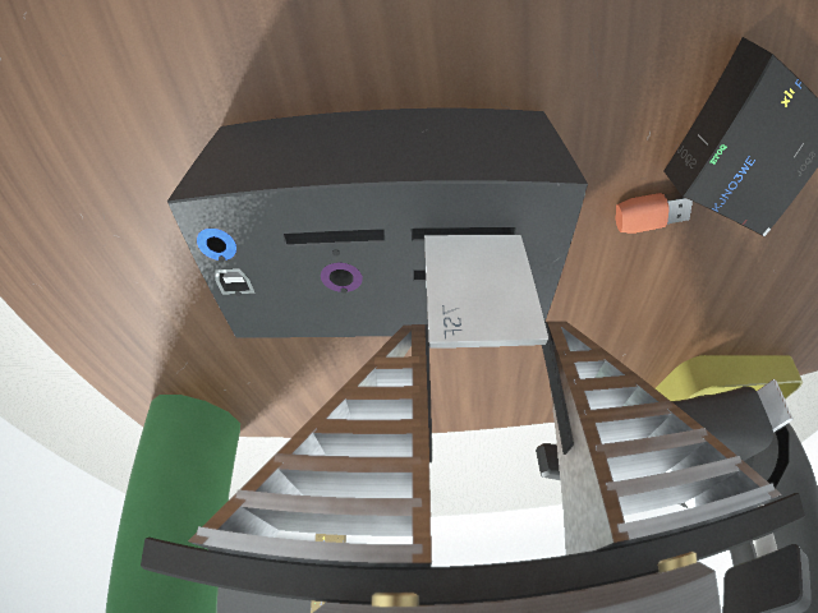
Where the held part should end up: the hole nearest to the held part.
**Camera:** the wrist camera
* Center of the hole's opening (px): x=464, y=234
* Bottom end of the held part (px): x=473, y=237
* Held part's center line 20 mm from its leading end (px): x=482, y=298
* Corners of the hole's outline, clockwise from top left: x=412, y=229, x=515, y=228, x=513, y=239, x=412, y=240
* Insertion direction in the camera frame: [0.00, -0.76, 0.64]
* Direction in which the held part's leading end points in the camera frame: [0.00, -0.76, 0.64]
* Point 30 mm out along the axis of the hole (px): x=477, y=330
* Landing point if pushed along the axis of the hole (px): x=472, y=234
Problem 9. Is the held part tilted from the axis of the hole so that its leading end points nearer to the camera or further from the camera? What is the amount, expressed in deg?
0.0 degrees
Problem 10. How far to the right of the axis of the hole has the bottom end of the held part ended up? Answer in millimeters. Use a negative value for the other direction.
+2.1
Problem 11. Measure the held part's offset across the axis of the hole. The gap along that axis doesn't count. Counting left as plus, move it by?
2.1 mm
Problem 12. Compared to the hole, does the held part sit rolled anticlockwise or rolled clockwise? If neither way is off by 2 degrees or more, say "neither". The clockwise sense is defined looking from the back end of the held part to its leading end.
neither
